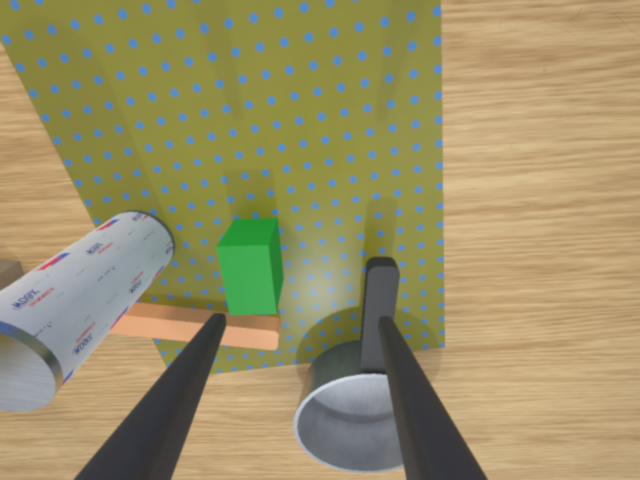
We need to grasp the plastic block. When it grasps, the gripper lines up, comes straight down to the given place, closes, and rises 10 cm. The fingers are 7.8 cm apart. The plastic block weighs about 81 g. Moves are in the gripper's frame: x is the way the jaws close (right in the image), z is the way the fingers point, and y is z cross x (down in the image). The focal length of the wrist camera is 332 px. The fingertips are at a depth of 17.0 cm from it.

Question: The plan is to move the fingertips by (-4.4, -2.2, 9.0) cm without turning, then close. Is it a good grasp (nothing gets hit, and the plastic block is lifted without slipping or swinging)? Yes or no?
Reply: No

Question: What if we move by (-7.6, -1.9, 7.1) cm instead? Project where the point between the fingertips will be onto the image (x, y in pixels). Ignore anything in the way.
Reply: (197, 229)

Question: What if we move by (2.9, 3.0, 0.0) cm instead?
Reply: (356, 365)

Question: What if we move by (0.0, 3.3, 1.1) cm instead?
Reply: (304, 352)

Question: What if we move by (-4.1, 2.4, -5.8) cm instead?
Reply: (189, 466)

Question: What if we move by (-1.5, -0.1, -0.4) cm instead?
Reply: (270, 324)

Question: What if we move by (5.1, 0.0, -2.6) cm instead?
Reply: (414, 361)

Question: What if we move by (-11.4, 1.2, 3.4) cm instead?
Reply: (122, 297)
